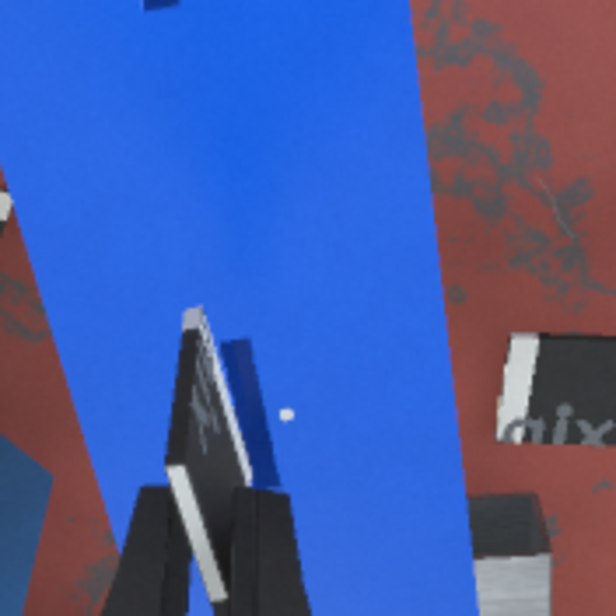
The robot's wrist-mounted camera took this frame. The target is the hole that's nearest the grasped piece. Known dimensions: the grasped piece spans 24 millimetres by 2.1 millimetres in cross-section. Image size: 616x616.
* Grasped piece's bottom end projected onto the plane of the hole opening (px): [226, 300]
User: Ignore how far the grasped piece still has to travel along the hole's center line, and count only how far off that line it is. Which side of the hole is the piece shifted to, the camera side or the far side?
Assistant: The camera side, 19 mm.
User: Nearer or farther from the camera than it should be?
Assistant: nearer
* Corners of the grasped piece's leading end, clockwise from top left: [184, 308], [202, 305], [251, 471], [235, 474]
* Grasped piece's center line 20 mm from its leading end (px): [211, 490]
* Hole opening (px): [251, 418]
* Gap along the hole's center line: 23 mm
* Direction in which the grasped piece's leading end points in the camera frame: [0.03, -0.54, 0.84]
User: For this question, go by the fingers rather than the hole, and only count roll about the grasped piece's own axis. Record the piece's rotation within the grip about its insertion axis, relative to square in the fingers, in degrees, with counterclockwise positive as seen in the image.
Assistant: +17°
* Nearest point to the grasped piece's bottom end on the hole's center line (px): [247, 518]
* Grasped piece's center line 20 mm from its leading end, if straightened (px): [212, 495]
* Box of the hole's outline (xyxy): [219, 338, 280, 492]
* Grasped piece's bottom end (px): [219, 393]
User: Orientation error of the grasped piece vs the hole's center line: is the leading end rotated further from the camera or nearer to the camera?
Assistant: Further
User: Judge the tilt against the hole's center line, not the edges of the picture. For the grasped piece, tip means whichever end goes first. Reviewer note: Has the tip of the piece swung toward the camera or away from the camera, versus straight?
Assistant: The tip has swung 2° away from the camera.
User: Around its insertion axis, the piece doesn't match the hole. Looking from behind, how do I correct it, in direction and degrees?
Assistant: Clockwise by 3°
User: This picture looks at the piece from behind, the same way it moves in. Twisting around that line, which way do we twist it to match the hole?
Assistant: Clockwise.
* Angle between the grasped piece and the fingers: 4 degrees
